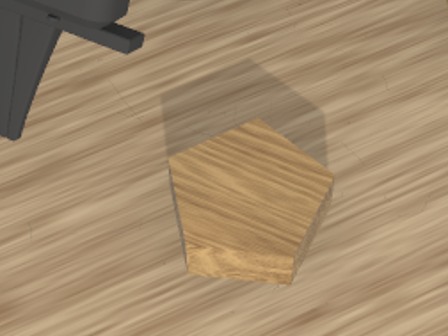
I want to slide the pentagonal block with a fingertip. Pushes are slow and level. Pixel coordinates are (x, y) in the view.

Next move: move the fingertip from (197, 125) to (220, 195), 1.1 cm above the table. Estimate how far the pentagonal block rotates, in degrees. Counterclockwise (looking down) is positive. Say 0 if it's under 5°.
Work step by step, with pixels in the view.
In the view, it goes mostly down.
The center of mass is at (247, 204).
The push's line passes left of the center of mass.
Pushing down, left of the center of mass, turns it counterclockwise.
Answer: 12
